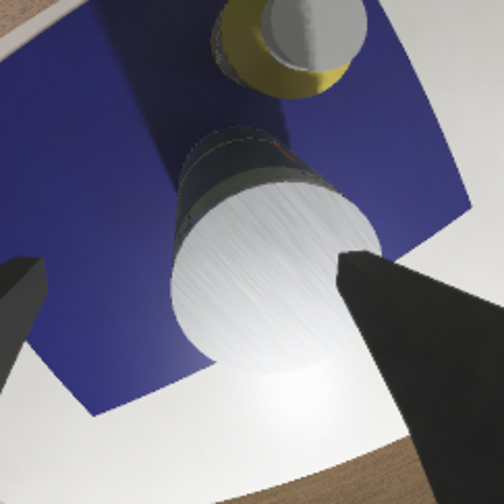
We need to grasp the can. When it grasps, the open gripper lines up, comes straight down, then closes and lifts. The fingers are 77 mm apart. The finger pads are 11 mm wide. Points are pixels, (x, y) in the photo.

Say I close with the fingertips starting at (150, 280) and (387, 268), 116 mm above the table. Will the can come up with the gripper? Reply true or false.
true
